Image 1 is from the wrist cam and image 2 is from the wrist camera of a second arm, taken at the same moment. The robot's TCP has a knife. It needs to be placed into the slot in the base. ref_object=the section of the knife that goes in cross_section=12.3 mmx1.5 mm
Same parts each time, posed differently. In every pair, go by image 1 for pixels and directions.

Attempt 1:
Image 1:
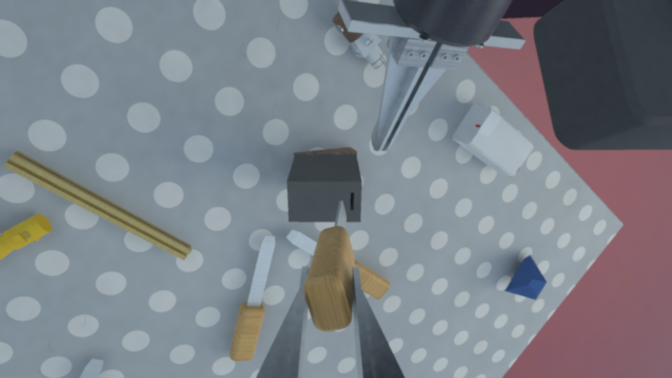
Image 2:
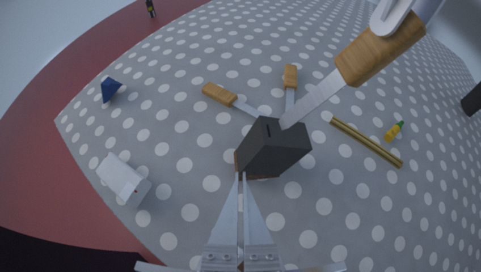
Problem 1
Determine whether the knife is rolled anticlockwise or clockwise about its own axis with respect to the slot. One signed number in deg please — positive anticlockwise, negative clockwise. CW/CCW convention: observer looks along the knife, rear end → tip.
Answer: 15
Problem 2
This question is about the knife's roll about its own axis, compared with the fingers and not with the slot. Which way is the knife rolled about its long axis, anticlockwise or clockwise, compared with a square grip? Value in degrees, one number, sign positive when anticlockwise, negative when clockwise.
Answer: 15
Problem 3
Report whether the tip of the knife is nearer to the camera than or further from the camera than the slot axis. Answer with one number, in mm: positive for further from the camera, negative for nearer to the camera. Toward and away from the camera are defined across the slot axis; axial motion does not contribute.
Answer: -1
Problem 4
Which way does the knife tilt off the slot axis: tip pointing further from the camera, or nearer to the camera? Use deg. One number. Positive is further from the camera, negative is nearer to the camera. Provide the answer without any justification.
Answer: 8
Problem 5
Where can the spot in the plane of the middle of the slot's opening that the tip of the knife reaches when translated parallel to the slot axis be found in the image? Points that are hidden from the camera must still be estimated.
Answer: [343, 200]
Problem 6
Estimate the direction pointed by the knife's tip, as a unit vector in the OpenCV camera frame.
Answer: [0.08, -0.24, 0.97]

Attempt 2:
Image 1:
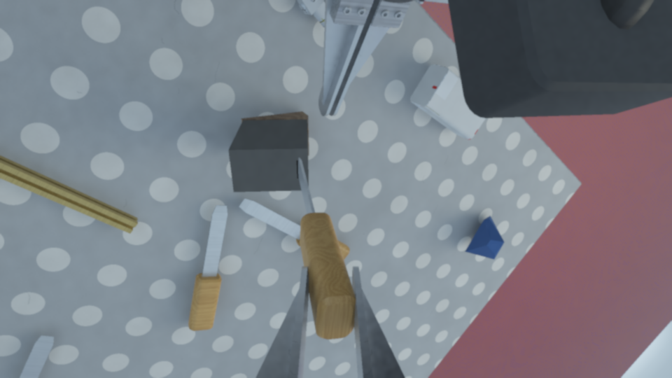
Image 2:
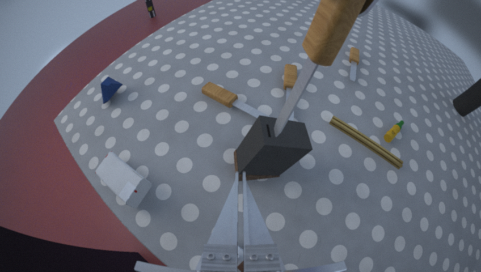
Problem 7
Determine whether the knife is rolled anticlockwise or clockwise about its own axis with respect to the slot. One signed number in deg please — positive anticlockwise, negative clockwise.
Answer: -3
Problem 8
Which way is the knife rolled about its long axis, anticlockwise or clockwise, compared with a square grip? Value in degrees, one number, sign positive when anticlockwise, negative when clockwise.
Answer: -4
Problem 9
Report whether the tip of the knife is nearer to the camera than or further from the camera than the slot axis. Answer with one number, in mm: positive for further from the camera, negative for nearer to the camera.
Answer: -8
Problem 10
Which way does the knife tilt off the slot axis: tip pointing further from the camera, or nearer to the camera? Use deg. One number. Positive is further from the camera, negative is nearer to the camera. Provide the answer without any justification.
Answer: -3
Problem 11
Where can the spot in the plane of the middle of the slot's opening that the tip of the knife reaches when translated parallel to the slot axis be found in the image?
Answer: [299, 157]
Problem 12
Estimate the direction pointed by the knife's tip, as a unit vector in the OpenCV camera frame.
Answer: [-0.18, -0.51, 0.84]
